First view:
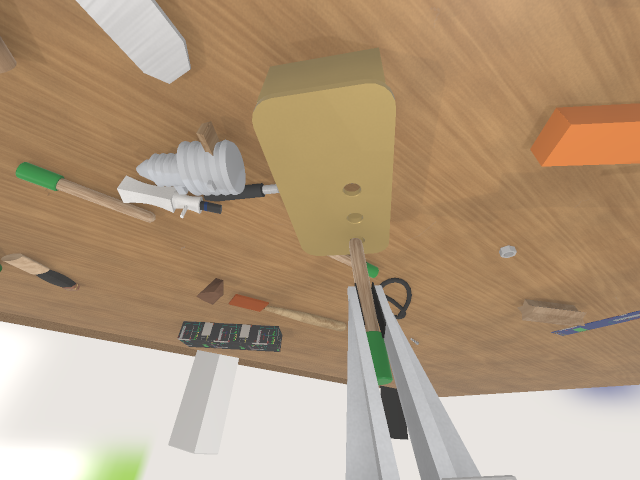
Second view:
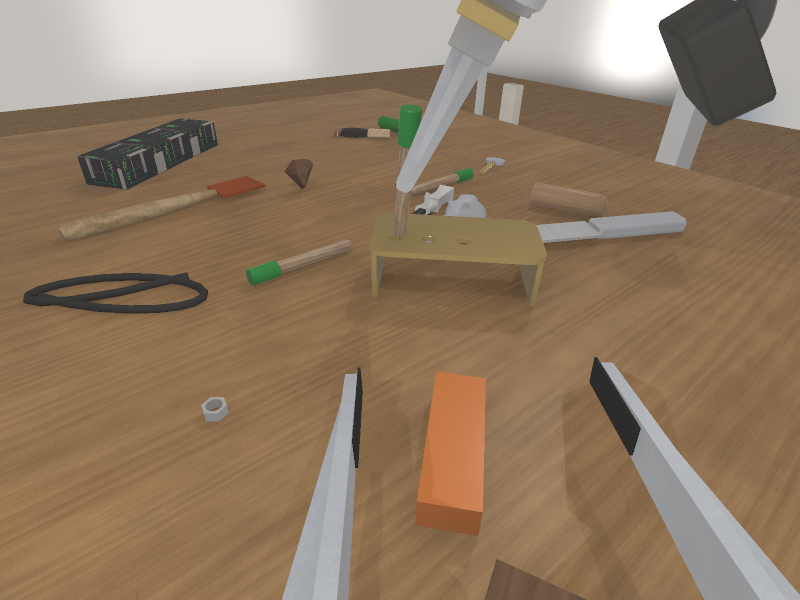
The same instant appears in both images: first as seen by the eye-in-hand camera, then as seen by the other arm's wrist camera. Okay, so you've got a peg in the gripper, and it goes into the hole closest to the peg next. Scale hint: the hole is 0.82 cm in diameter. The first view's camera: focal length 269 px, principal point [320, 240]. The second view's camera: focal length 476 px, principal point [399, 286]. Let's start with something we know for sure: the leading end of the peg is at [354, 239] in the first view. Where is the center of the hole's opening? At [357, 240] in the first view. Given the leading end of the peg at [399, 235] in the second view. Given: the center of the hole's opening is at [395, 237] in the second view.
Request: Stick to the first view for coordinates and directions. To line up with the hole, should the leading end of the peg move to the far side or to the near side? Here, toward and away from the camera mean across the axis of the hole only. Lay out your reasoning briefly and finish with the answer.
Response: The first view: tip at [354, 239], hole at [357, 240]
The second view: tip at [399, 235], hole at [395, 237]
Let g be the gap along the axis, d the offset away from the first view's camera, and s the offset to the right in the first view
s ≈ -1.5 mm
In the first view it looks -0.8 mm out along the axis: 0.81 g + 0.59 d = -0.8
In the second view it looks 2.4 mm across the axis (right is positive): -0.99 d - 0.13 s = 2.4
Solving: g = 0.6 mm, d = -2.2 mm
Answer: far side
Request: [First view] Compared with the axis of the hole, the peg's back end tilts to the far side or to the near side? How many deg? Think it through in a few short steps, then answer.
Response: If it were straight, the peg would be seen about 54° from end-on
It's seen about 50° from end-on
Its back end leans 54 - 50 = 4° to the near side, so its tip points to the far side
Answer: 4 degrees to the near side
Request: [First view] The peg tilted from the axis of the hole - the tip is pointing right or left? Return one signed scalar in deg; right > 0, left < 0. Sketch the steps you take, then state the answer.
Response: Tip at [354, 239]
50 mm back along its center line: [368, 321]
If it were straight, that would be at [356, 325]
The difference has a component of 12.0 px right
At about 2.18 px/mm, that's 12.0 / 2.18 = 5.5 mm
Its back end leans asin(5.5 / 50) = 6° that way, so its tip points left
Answer: -6
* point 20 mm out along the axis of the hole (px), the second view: [395, 205]
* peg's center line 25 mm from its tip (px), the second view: [402, 198]
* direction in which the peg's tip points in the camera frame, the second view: [-0.08, 0.77, 0.63]
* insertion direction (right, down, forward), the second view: [-0.02, 0.84, 0.54]
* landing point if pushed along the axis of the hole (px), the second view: [399, 236]
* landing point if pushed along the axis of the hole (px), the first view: [354, 238]
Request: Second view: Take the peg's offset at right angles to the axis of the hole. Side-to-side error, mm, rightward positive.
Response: 2.4 mm
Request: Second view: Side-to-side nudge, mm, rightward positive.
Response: -2.4 mm
